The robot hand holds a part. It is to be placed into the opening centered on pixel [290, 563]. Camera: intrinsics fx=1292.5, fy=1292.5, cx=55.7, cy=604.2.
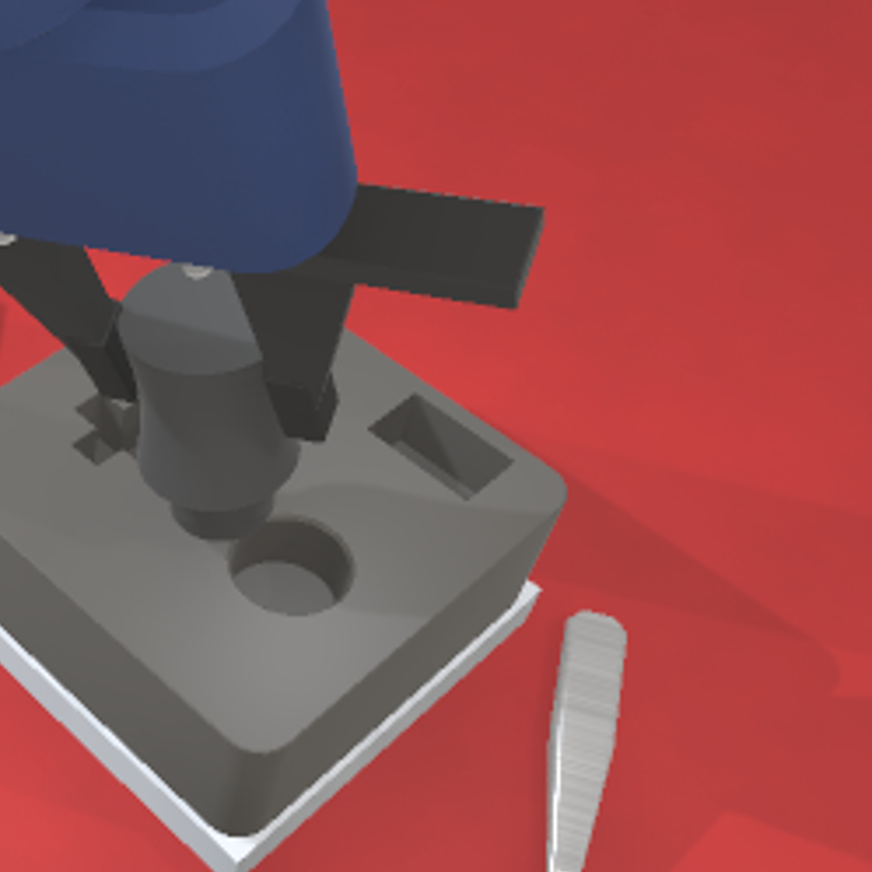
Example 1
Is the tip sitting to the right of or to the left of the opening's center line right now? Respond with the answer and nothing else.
left

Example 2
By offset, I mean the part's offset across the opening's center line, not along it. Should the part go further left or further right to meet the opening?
right

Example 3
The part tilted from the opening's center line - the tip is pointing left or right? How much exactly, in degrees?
9 deg right

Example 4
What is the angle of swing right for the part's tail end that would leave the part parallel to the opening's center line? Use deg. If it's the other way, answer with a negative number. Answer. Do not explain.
9

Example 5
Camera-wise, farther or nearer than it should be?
Farther

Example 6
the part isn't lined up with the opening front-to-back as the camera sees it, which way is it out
back, away from the camera

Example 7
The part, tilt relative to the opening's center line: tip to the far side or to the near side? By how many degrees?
0 deg
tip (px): (222, 503)
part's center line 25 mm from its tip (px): (216, 425)
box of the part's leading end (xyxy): [173, 467, 272, 541]
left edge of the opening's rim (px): (231, 551)
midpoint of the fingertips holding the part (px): (216, 397)
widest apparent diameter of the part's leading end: 100 px
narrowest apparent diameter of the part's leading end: 74 px
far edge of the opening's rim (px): (299, 518)
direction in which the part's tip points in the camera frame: [0.15, 0.60, 0.78]
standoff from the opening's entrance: 6.9 mm
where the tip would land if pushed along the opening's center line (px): (219, 522)
